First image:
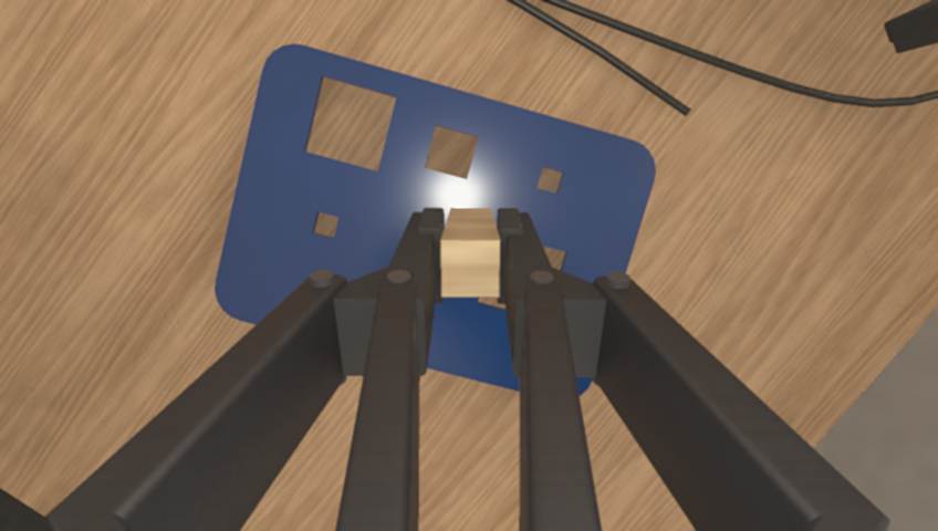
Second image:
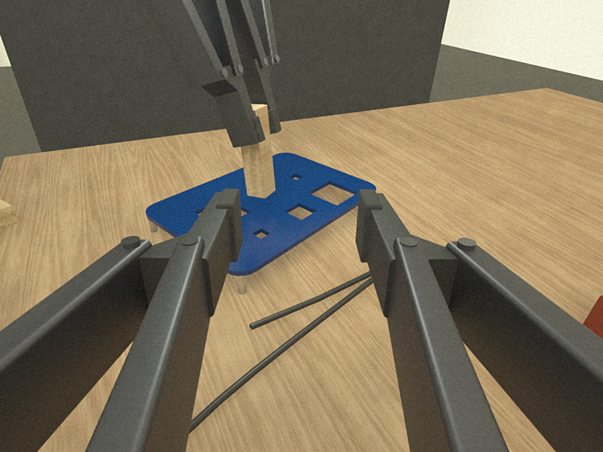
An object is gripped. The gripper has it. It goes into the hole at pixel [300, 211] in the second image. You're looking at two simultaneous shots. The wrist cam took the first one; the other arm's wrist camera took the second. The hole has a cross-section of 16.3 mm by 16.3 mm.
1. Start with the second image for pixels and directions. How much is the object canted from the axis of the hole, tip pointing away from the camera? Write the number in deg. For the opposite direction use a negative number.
-4
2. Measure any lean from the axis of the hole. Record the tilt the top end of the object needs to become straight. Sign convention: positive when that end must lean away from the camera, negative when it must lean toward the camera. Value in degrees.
-4°
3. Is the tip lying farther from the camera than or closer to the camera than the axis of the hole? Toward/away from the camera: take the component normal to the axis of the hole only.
Farther
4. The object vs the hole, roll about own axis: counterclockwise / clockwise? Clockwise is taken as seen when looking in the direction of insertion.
Counterclockwise
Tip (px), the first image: (470, 227)
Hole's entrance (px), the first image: (451, 152)
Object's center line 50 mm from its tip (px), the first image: (470, 260)
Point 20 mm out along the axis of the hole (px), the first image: (450, 147)
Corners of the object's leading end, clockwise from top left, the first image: (450, 207), (491, 207), (490, 247), (450, 247)
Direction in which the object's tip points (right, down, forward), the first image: [0.00, -0.23, 0.97]
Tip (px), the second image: (261, 193)
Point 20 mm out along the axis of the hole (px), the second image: (301, 185)
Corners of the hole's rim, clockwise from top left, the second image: (283, 211), (299, 202), (316, 210), (301, 219)
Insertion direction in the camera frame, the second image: [-0.03, 0.83, 0.55]
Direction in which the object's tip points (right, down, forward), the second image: [0.06, 0.87, 0.49]
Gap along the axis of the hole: 1.0 cm
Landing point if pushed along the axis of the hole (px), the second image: (261, 205)
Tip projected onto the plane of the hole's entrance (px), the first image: (469, 226)
